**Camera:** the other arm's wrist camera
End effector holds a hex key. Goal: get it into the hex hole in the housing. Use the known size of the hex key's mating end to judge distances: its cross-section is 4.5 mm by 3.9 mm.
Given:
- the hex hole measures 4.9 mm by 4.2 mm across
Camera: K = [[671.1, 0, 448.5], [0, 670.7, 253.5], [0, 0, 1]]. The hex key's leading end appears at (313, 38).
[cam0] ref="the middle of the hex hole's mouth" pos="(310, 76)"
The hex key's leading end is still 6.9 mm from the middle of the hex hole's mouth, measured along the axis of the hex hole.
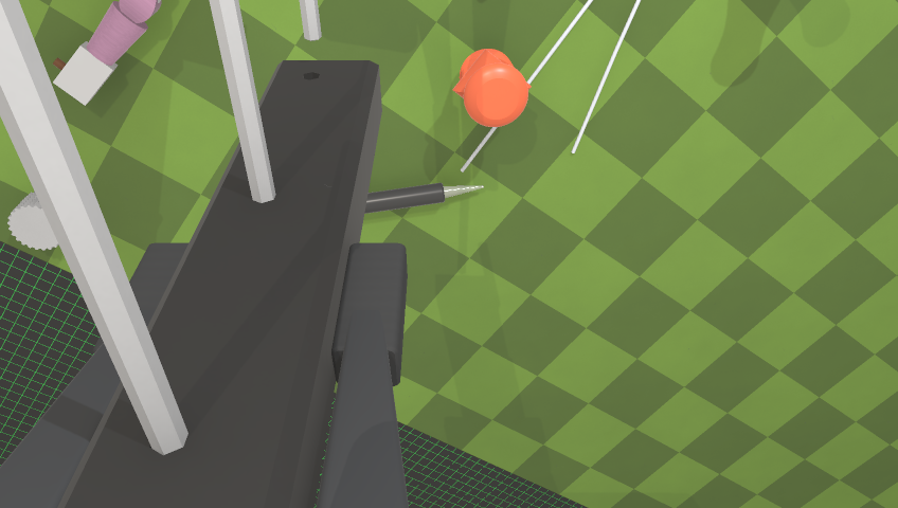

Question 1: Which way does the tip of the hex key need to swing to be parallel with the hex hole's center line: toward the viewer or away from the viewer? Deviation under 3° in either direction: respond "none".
none

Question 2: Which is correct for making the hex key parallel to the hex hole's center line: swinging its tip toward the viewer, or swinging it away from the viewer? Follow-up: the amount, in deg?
0.0°

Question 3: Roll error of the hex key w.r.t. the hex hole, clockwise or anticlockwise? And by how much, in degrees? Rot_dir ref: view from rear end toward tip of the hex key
Hard to tell from this view: probably between 28.0° clockwise and 0.0°. A closer look or another angle would help.

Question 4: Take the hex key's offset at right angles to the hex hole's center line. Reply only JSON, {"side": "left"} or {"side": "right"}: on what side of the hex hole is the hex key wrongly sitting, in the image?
{"side": "right"}

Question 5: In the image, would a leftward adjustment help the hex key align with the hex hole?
Yes

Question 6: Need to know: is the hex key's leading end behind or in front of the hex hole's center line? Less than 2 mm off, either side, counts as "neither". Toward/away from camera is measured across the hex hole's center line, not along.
Behind

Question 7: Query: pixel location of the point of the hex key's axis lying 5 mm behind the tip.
(310, 19)

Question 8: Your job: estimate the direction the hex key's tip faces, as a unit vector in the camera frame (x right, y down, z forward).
[0.00, 0.78, 0.62]

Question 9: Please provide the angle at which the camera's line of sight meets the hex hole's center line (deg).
66.9°

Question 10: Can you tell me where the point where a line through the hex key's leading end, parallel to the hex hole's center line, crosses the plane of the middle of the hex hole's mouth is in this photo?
(316, 64)

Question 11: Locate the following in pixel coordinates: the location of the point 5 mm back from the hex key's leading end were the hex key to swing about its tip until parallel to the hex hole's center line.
(310, 19)
